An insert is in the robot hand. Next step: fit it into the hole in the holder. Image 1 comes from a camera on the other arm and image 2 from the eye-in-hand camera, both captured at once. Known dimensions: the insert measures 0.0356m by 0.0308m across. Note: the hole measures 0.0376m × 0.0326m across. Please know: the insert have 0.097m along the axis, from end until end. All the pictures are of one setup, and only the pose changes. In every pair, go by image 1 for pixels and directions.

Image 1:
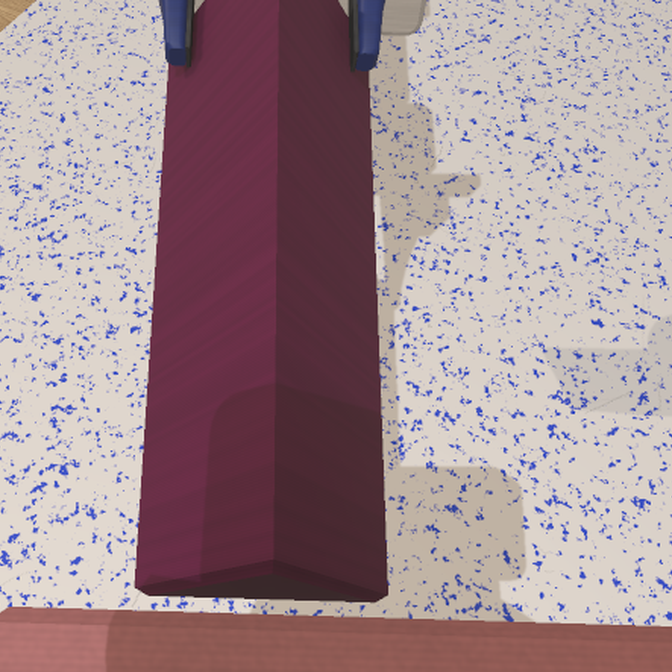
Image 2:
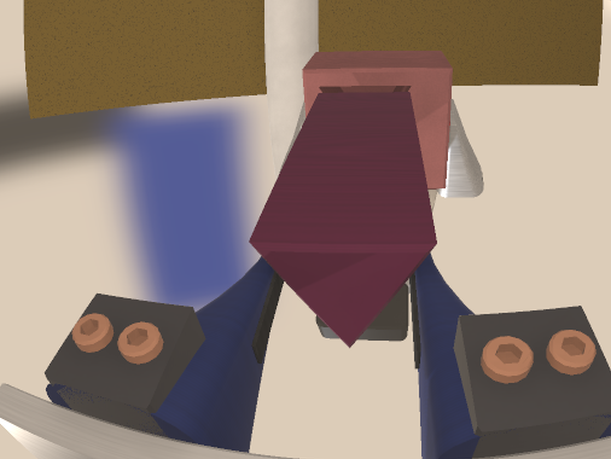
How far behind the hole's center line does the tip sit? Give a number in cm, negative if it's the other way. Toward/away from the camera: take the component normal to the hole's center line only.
0.00
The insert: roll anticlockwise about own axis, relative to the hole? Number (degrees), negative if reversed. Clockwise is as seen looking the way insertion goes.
0
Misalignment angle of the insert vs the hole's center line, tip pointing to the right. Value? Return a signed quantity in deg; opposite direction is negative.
0
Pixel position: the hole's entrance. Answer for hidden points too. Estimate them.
(263, 639)

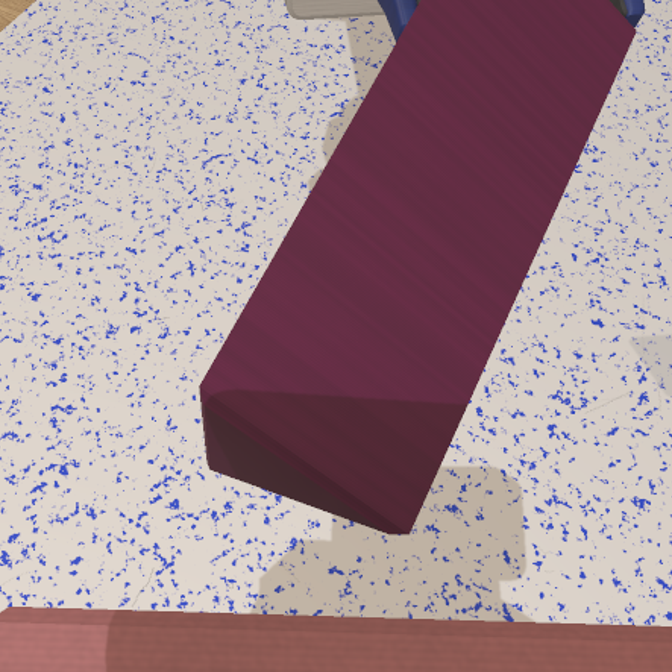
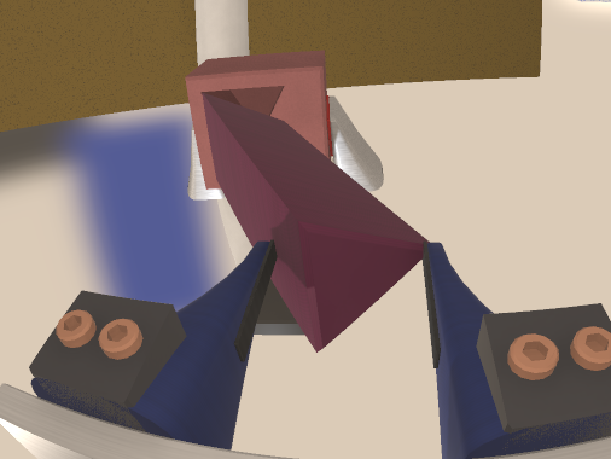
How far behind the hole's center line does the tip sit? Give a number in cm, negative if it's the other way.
0.04
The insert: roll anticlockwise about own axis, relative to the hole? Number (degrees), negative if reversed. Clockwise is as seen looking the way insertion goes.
-31
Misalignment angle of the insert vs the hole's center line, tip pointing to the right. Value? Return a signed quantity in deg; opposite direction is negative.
-26
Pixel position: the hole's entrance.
(263, 639)

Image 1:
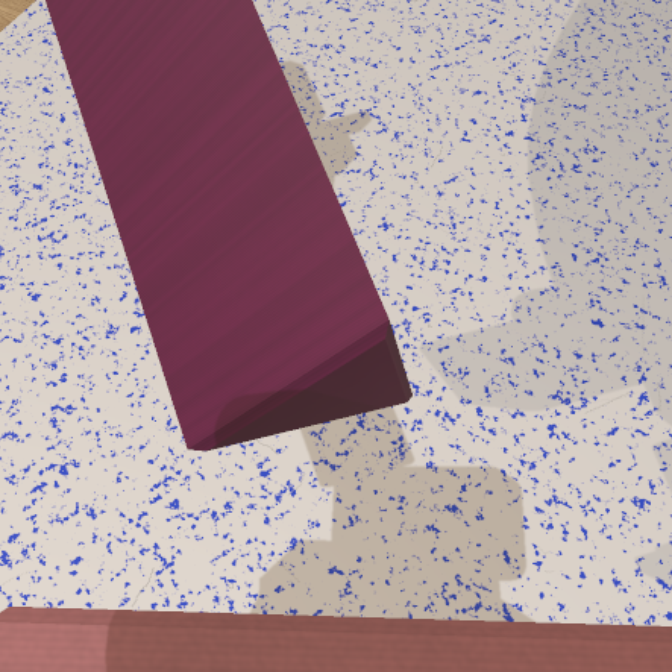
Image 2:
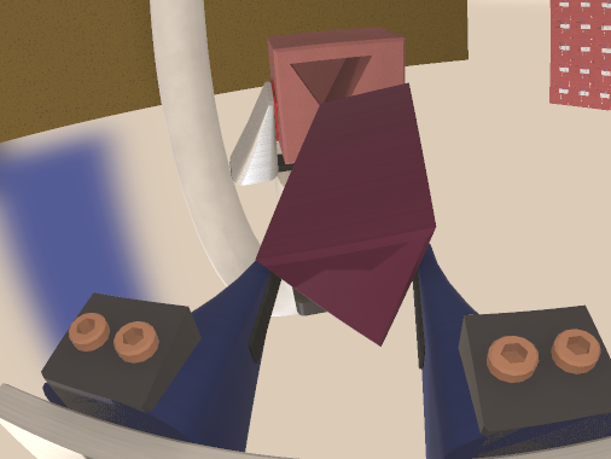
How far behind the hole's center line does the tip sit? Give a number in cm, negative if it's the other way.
-0.61
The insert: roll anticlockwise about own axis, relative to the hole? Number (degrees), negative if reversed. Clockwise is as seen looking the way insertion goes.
13
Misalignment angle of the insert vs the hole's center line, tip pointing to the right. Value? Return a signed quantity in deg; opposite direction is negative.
20
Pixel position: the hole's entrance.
(263, 639)
